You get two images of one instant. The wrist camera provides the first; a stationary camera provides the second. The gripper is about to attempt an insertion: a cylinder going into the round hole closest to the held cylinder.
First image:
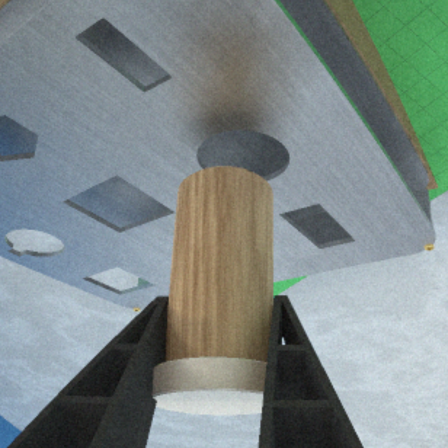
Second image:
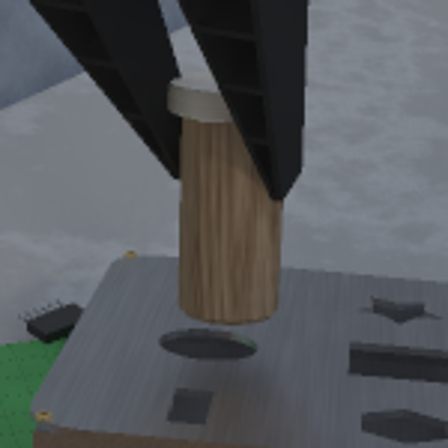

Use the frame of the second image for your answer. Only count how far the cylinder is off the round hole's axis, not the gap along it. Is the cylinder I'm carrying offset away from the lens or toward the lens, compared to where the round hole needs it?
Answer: It's offset toward the lens.
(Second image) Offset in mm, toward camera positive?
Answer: 2 mm
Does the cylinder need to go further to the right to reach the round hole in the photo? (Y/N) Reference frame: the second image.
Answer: N
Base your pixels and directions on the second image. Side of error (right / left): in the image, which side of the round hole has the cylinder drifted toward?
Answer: Right
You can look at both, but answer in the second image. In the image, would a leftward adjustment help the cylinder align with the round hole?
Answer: Yes
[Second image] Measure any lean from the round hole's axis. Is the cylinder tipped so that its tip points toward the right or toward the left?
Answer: Its tip points toward the right.
